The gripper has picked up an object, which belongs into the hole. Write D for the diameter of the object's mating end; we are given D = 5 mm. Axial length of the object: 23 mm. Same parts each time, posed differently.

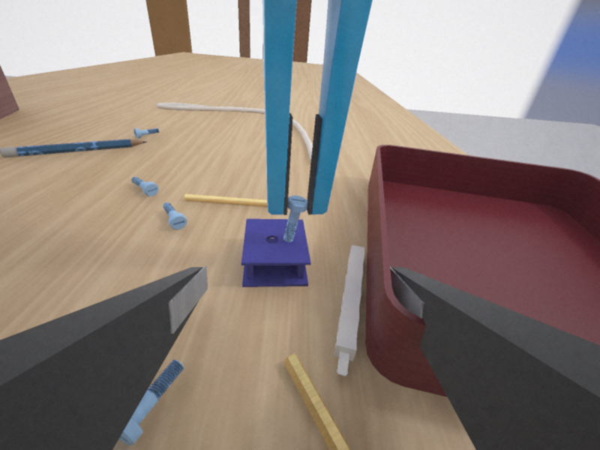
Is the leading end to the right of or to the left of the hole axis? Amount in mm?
7.8 mm right
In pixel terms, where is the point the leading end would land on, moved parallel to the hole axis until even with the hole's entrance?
(288, 240)
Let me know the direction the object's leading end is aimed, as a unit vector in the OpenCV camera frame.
[-0.22, 0.81, 0.55]

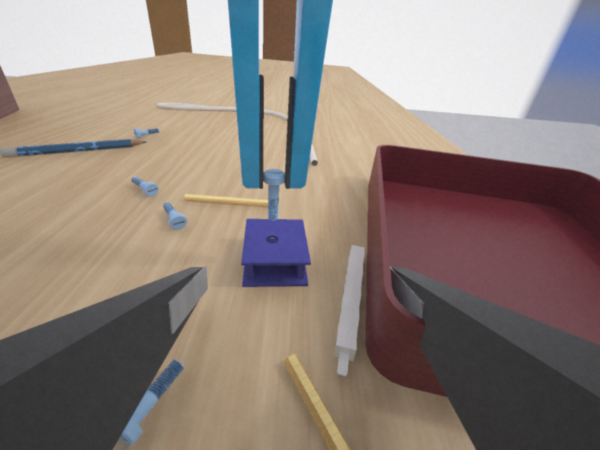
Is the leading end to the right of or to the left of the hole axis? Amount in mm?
0.0 mm
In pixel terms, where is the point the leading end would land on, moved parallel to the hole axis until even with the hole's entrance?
(272, 239)
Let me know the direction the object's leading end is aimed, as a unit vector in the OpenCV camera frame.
[-0.08, 0.84, 0.54]

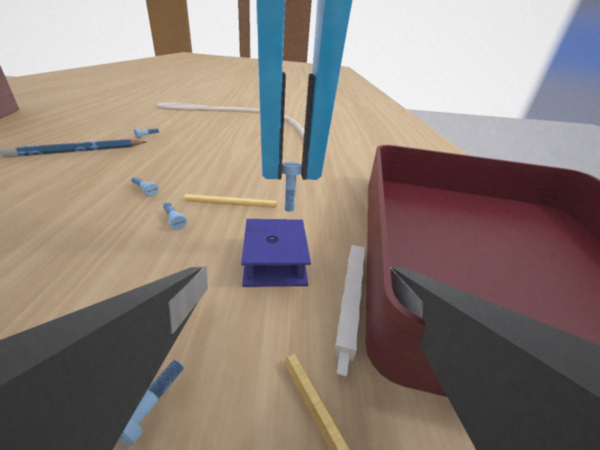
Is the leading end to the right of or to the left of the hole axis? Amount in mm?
7.7 mm right
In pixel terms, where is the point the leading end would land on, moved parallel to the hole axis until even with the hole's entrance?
(288, 232)
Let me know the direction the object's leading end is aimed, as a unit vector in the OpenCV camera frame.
[-0.06, 0.89, 0.45]

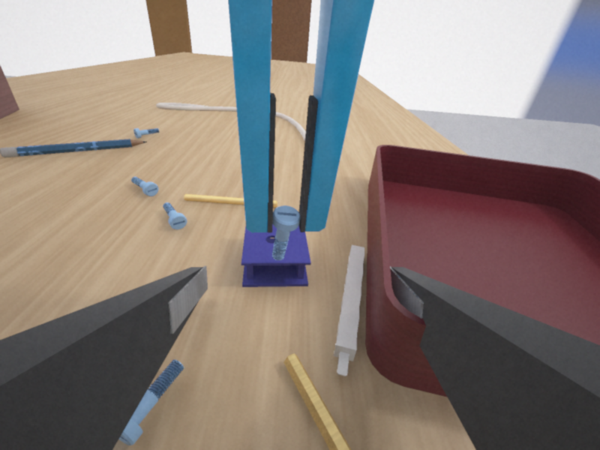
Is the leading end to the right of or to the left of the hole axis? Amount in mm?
2.8 mm right
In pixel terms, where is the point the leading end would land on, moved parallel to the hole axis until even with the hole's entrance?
(277, 279)
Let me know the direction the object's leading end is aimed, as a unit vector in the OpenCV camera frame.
[-0.19, 0.70, 0.69]

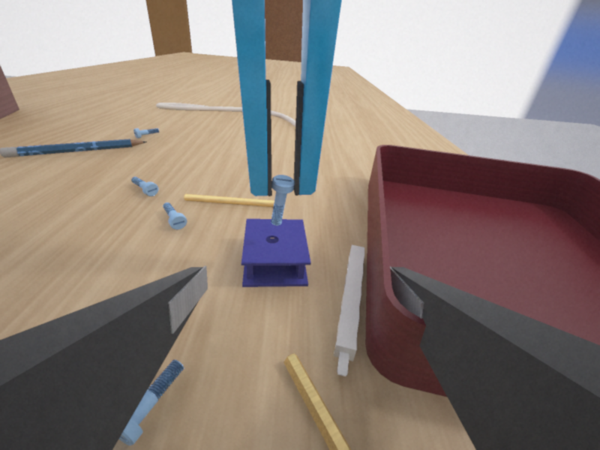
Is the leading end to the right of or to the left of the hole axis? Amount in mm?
1.6 mm right
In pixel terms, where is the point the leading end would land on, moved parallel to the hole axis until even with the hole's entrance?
(275, 243)
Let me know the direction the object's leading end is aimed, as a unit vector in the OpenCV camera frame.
[-0.19, 0.77, 0.60]

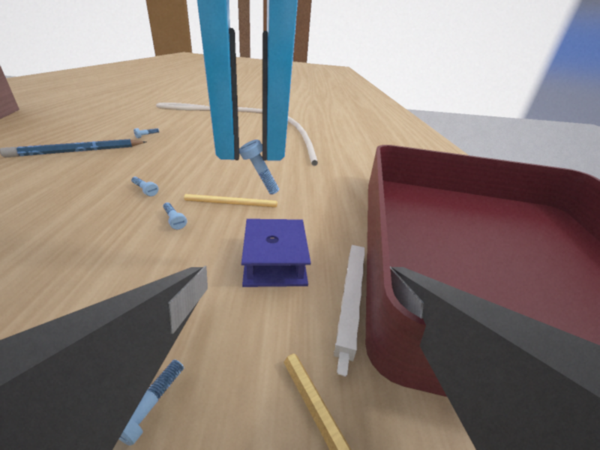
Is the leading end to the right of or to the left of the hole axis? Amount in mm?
0.3 mm right
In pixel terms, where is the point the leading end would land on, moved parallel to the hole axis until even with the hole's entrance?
(272, 242)
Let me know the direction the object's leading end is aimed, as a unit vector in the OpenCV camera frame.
[0.39, 0.74, 0.55]

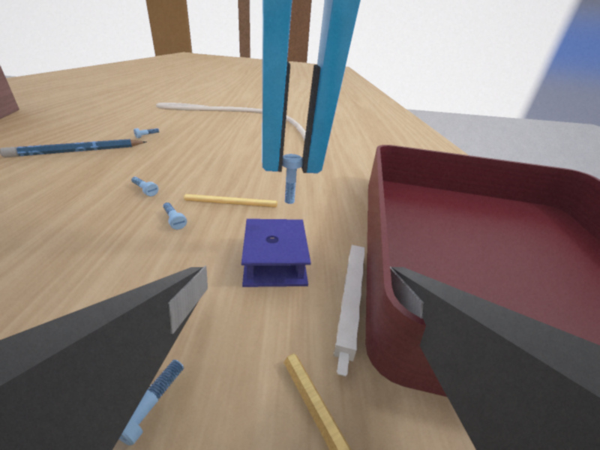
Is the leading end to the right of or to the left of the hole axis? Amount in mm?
7.6 mm right
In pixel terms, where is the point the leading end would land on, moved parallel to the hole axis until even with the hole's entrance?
(287, 229)
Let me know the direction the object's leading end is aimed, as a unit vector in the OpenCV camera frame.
[-0.08, 0.84, 0.54]

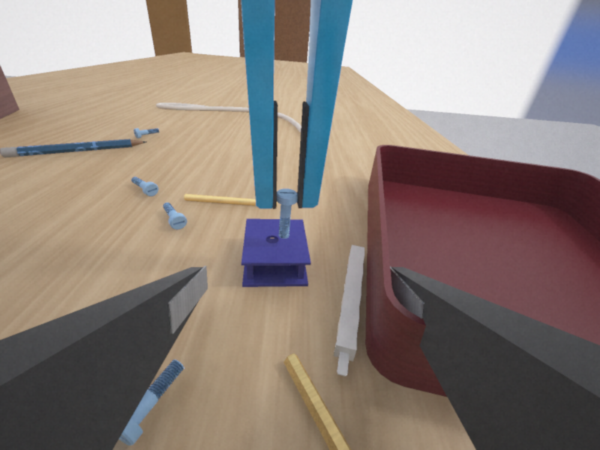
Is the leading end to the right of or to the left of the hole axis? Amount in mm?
5.4 mm right
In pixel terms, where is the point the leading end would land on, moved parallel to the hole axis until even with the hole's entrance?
(283, 244)
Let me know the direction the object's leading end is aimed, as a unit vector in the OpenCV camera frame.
[-0.09, 0.85, 0.52]
